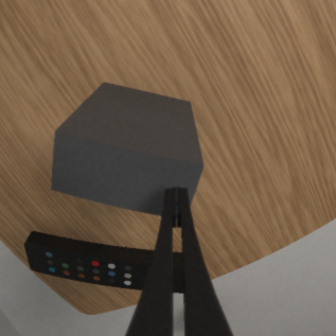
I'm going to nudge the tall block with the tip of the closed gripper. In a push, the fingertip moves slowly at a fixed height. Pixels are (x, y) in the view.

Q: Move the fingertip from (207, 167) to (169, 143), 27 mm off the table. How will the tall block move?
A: It slides along with almost no turn.
